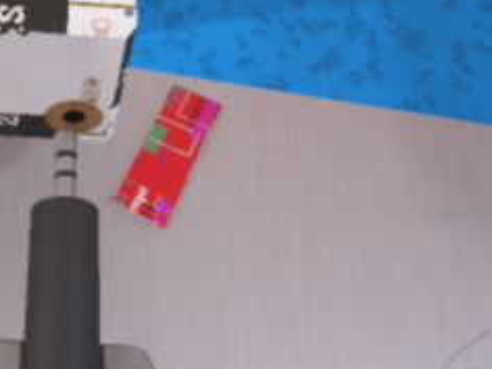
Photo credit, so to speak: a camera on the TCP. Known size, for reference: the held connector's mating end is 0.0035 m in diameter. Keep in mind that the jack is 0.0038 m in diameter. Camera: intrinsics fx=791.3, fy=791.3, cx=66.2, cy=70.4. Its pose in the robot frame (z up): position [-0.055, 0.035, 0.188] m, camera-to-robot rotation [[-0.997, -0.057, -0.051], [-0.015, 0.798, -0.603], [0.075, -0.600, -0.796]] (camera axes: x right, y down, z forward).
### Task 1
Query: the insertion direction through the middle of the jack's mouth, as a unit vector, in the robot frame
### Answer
[-0.01, -1.00, 0.00]
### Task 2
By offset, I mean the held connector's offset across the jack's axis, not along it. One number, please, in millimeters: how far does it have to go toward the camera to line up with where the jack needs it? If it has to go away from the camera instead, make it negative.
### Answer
+2.1 mm
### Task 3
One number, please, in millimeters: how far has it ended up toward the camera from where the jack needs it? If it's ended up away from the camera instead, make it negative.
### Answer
-2.1 mm
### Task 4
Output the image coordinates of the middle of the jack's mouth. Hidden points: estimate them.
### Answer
(73, 117)
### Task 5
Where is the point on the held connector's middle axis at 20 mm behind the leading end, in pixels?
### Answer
(64, 249)
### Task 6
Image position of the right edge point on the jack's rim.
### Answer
(85, 117)
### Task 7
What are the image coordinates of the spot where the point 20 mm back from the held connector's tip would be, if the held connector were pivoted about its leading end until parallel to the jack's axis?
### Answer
(64, 249)
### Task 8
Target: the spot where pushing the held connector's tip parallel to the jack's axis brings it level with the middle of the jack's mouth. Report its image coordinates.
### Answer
(67, 124)
